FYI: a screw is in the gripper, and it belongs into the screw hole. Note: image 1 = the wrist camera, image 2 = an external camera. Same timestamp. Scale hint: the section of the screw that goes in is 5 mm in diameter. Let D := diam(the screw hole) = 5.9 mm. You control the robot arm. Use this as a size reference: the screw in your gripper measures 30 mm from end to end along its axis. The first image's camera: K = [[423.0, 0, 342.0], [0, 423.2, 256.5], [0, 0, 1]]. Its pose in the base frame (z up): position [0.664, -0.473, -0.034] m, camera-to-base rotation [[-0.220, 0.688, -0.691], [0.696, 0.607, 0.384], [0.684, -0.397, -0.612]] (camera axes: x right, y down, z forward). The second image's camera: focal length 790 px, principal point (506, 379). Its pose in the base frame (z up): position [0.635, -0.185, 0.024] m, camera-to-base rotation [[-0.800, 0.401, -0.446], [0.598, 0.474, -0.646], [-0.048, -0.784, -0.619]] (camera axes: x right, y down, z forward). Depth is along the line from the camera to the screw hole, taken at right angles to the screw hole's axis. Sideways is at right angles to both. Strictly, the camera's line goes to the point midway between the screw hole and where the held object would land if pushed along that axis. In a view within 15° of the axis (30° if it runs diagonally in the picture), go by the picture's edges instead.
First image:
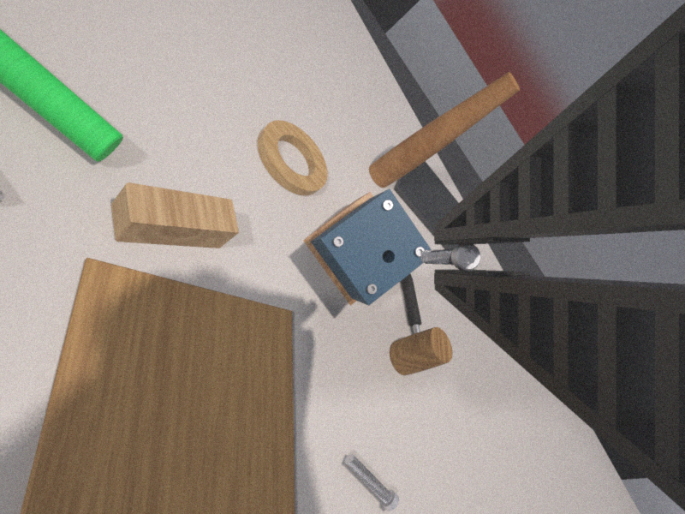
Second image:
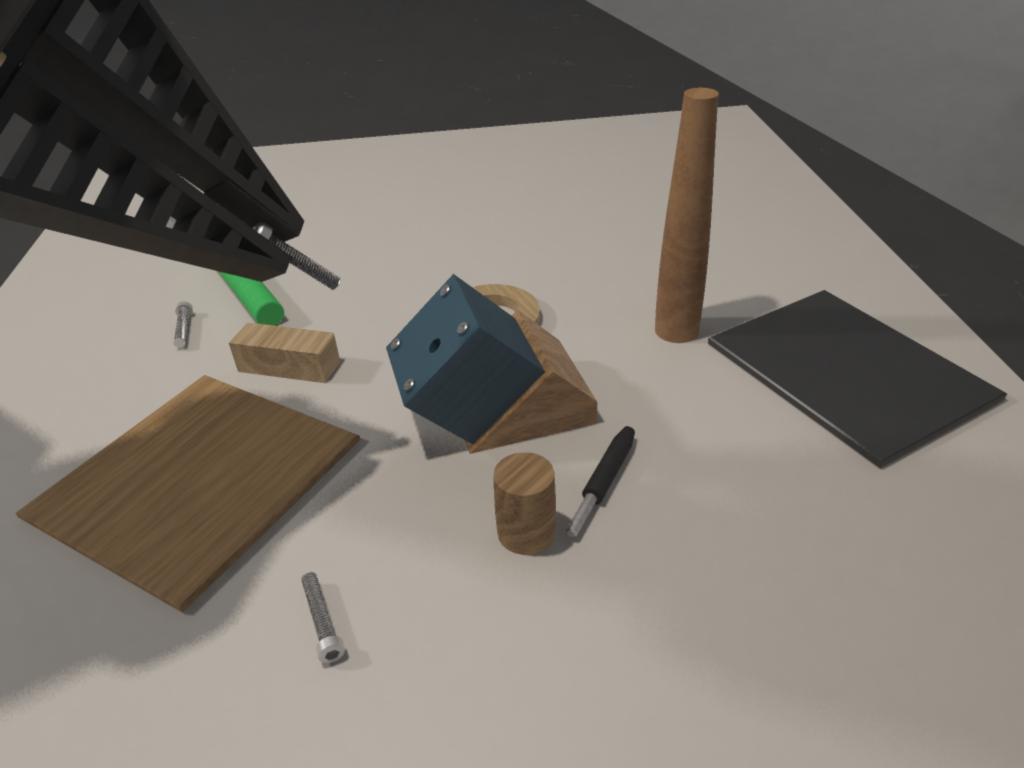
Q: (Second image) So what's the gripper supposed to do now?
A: It's lined up and straight, so guide it straight in.
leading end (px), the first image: (426, 256)
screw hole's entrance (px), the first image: (388, 256)
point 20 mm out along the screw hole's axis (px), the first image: (404, 256)
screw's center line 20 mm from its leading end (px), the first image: (452, 256)
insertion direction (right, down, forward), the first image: [-0.21, 0.00, 0.98]
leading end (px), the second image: (336, 283)
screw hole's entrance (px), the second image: (434, 345)
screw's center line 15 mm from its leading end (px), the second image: (297, 259)
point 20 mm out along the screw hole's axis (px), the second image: (391, 318)
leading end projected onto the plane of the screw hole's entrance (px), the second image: (434, 346)
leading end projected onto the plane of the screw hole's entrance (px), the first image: (388, 257)
